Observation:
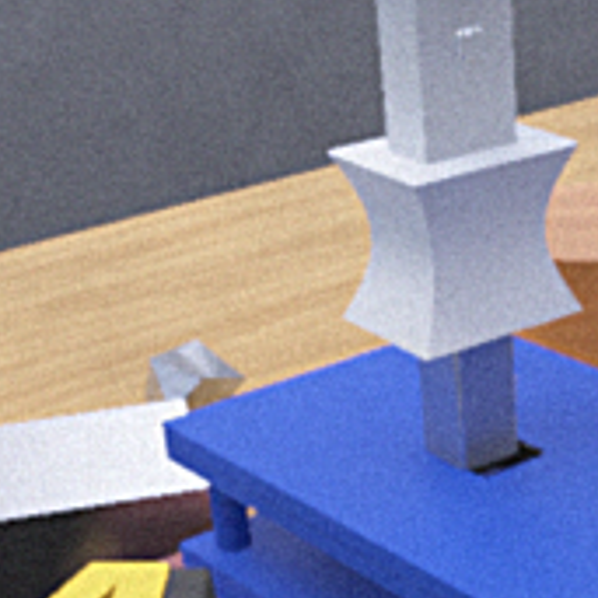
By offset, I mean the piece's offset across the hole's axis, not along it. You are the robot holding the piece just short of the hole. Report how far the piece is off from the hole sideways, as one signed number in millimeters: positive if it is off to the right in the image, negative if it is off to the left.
-2.4 mm

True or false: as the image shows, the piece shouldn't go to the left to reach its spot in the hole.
True

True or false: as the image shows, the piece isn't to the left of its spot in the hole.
False
